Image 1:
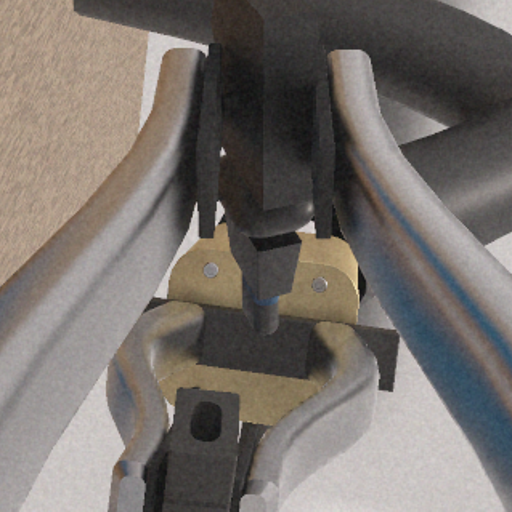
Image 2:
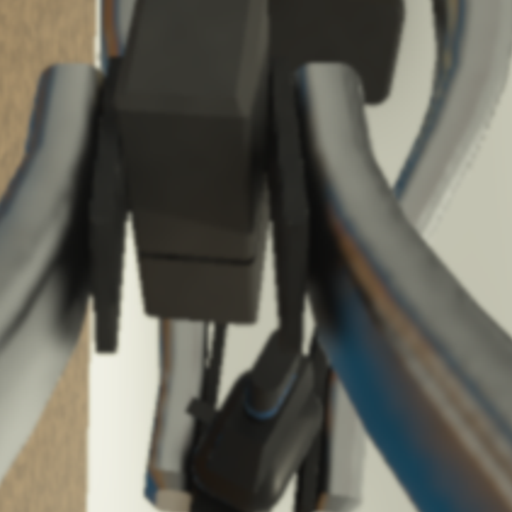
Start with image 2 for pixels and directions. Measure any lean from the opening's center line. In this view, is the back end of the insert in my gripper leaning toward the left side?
Yes

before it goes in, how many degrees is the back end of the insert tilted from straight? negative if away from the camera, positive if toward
-7°

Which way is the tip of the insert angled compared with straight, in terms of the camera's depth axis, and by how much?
Toward the camera, 7°

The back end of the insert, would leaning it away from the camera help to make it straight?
No

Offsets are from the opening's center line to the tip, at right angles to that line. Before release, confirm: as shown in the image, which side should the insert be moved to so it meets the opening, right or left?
Left

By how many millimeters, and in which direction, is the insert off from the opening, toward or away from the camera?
2.6 mm away from the camera
